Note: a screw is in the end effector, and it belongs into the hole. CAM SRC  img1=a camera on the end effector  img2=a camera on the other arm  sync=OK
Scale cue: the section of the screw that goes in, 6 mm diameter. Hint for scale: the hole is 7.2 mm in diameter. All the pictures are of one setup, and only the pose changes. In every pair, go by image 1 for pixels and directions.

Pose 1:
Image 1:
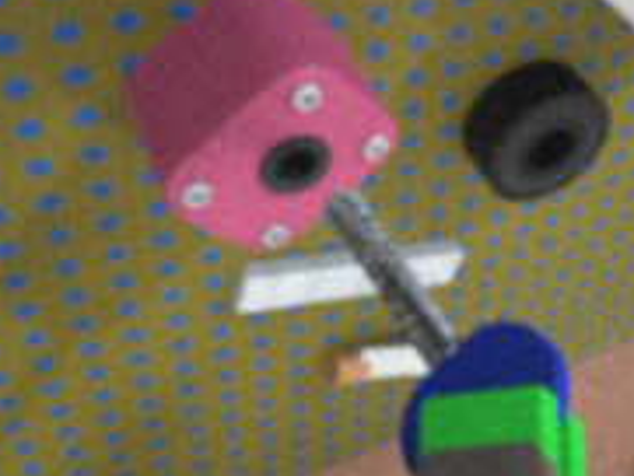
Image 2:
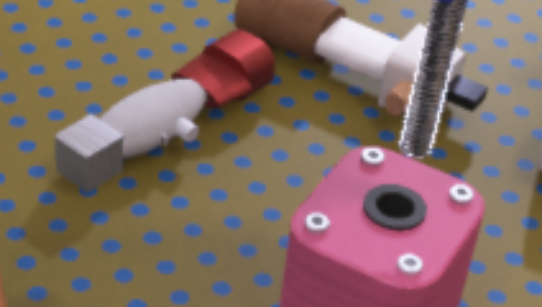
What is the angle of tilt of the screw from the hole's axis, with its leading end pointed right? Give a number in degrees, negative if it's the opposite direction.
-4

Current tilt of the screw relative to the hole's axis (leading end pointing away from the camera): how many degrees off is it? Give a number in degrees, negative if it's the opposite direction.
2

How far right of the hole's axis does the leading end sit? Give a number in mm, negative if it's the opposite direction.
3.4

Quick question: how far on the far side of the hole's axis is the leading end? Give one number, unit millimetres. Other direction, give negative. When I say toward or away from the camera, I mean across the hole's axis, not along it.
-0.9
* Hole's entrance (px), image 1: [297, 167]

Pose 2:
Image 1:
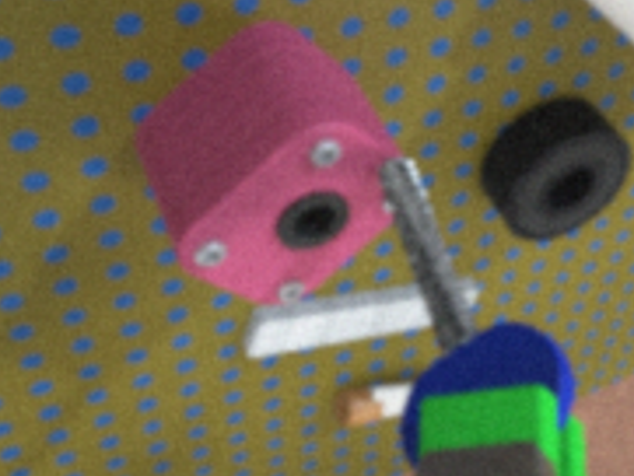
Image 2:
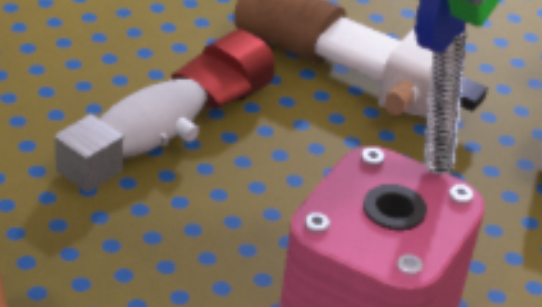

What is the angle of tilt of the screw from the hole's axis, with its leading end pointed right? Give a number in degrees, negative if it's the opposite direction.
8

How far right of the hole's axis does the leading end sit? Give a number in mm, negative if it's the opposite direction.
15.0

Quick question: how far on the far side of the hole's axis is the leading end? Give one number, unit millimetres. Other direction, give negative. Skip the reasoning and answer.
-2.8
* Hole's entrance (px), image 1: [314, 223]

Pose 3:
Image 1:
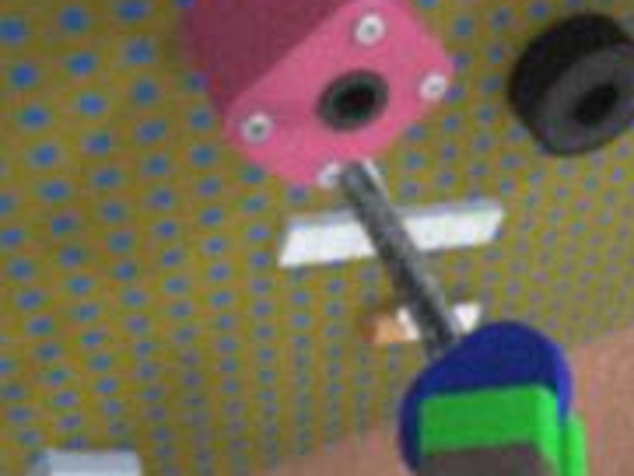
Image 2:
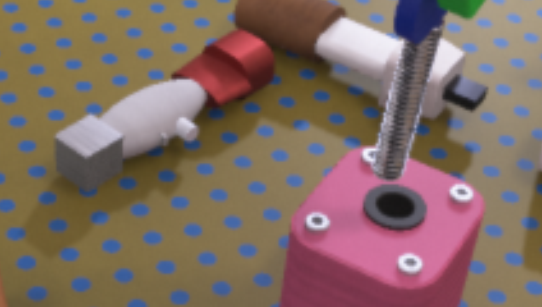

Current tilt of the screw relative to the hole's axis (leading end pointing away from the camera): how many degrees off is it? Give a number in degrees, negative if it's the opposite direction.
-4

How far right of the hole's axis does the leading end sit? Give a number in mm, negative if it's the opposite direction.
-5.6

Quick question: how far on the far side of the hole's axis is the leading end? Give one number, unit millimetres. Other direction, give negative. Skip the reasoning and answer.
0.6
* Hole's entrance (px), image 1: [355, 103]
